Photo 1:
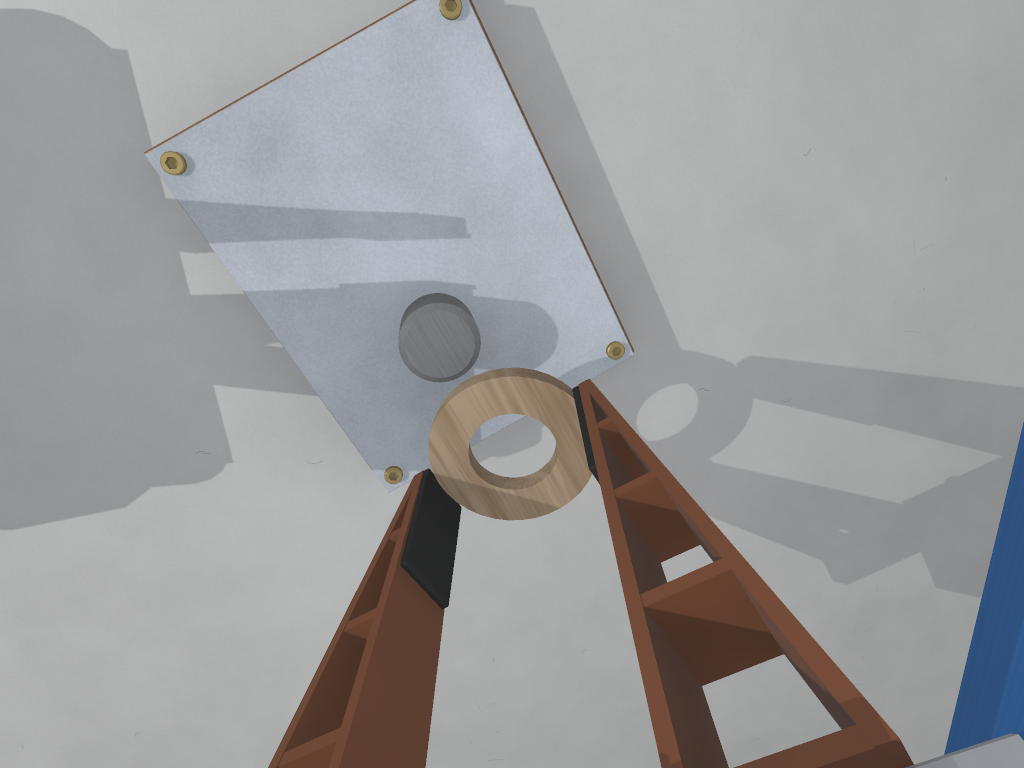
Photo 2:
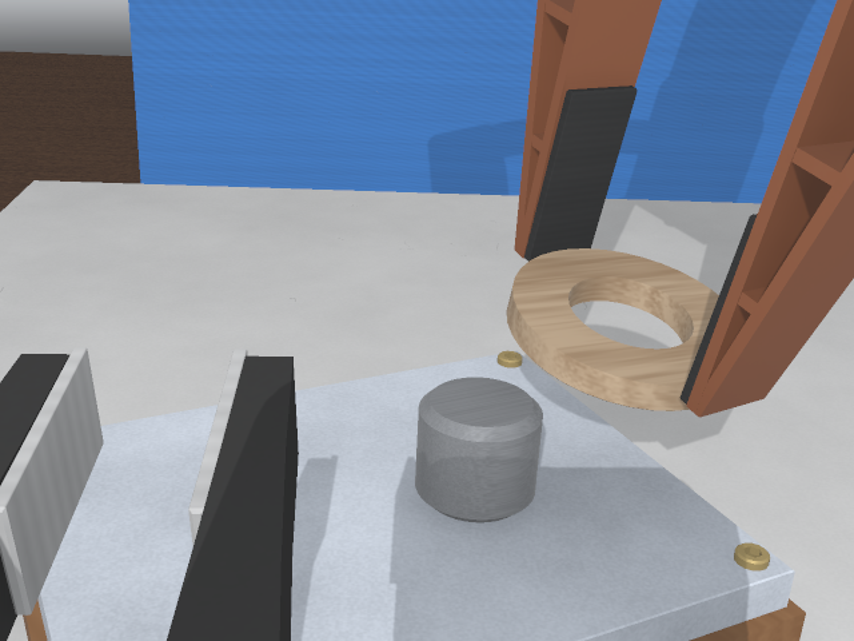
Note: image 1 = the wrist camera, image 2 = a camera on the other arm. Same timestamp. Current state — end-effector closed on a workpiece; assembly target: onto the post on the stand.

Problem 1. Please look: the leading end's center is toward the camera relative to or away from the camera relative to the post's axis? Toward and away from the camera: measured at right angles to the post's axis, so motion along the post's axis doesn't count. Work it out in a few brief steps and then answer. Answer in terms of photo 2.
Photo 2: leading end at (622, 335), post at (481, 401)
Photo 1: leading end at (513, 441), post at (440, 345)
Let g be the gap along the axis, d the offset away from photo 2's camera, and s the offset to the right in photo 2
s ≈ 26.3 mm
In photo 2 it looks 15.7 mm out along the axis: 0.88 g + 0.47 d - 0.04 s = 15.7
In photo 1 it looks 16.7 mm across the axis (right is positive): 0.97 d - 0.24 s = 16.7
Solving: g = 6.4 mm, d = 23.7 mm
Answer: Away
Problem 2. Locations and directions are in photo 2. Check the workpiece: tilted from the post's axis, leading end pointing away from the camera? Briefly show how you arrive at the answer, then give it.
Leading end at (622, 335)
10 mm back along its center line: (636, 295)
If it were straight, that would be at (628, 291)
The difference has a component of 2.7 px toward the camera
At about 1.85 px/mm, that's 2.7 / 1.85 = 1.5 mm
Its back end leans asin(1.5 / 10) = 9° that way, so its leading end points away from the camera
Answer: Yes
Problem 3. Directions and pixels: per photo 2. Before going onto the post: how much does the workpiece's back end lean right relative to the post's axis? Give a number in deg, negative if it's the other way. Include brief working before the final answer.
Leading end at (622, 335)
10 mm back along its center line: (636, 295)
If it were straight, that would be at (628, 291)
The difference has a component of 7.5 px right
At about 5.04 px/mm, that's 7.5 / 5.04 = 1.5 mm
Its back end leans asin(1.5 / 10) = 9° that way, so its leading end points left
Answer: 9
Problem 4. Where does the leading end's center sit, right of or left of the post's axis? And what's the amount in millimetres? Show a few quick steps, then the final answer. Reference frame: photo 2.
Leading end at (622, 335), post at (481, 401)
Gap along the axis ≈ 6.1 mm
Pushed straight on, it lands at (619, 362)
Its miss has a component of 132.5 px right
Scale that way ≈ 5.04 px/mm
Offset = 132.5 / 5.04 = 26.3 mm
Answer: Right, 26.3 mm
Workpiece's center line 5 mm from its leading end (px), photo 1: (513, 450)
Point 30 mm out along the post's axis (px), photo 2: (492, 253)
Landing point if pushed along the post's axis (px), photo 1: (509, 433)
